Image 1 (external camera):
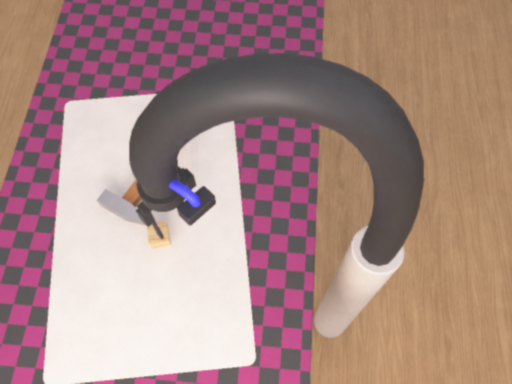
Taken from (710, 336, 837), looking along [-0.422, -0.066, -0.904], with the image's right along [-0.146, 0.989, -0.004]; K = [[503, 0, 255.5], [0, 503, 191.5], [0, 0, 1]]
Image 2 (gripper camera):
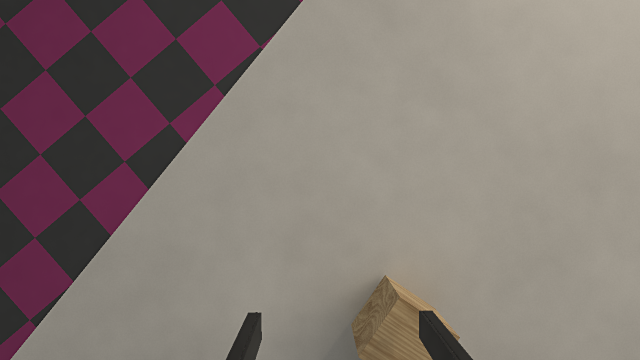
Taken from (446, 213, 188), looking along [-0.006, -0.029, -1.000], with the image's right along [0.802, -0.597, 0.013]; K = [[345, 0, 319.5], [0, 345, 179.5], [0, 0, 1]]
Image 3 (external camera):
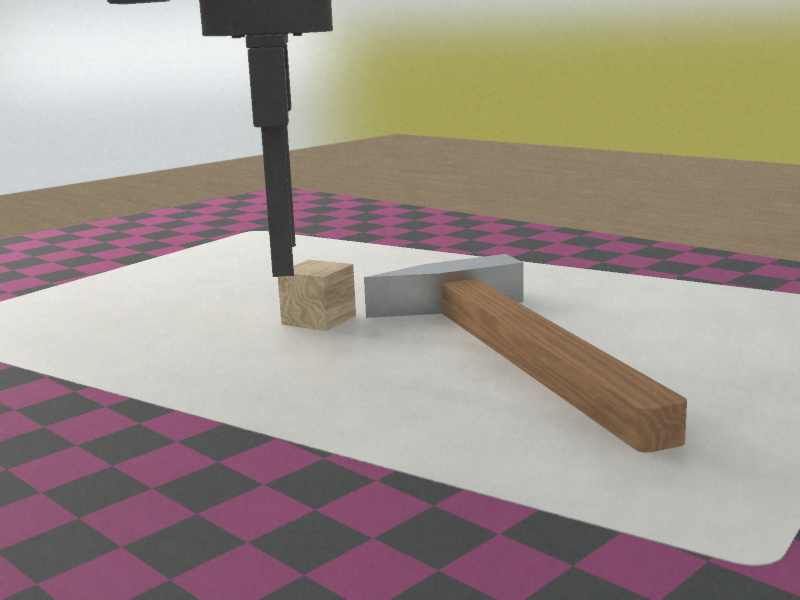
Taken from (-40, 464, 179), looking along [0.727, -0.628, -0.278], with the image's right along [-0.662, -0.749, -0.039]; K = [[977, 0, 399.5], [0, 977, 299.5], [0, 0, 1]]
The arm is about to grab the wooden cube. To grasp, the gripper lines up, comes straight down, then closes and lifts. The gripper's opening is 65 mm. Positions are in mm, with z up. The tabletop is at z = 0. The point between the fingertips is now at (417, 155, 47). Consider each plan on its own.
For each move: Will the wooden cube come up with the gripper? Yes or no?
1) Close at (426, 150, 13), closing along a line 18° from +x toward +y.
No
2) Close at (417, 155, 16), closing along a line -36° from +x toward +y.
No
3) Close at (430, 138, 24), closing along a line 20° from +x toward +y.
Yes
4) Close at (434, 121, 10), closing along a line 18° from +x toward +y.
Yes
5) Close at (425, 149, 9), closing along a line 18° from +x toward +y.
No
